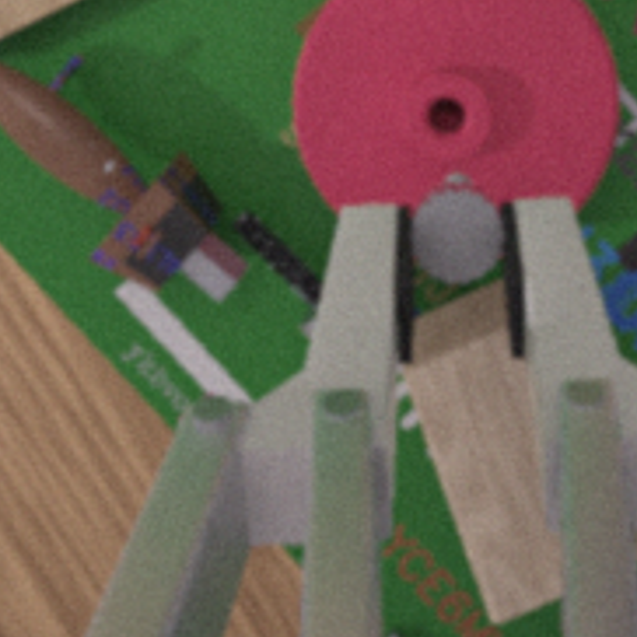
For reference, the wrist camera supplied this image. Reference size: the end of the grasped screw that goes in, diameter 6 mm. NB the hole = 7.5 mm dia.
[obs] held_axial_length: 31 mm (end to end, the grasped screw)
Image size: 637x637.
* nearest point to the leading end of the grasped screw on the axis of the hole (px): [446, 149]
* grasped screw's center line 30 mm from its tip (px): [457, 234]
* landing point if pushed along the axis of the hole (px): [457, 155]
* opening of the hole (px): [447, 118]
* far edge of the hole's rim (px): [447, 136]
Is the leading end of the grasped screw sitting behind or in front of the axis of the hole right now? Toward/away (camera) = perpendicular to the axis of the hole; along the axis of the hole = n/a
behind
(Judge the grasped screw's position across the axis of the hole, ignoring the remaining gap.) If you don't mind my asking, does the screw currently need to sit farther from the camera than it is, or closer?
closer
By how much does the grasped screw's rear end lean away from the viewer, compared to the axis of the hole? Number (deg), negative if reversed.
-5
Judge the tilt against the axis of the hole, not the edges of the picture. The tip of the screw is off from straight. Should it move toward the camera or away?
toward
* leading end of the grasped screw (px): [457, 189]
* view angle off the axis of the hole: 15°
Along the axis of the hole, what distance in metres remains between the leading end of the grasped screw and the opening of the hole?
Can't tell exactly when looking along the axis: probably 0.0030 to 0.0280 m. A look from the side would settle it.
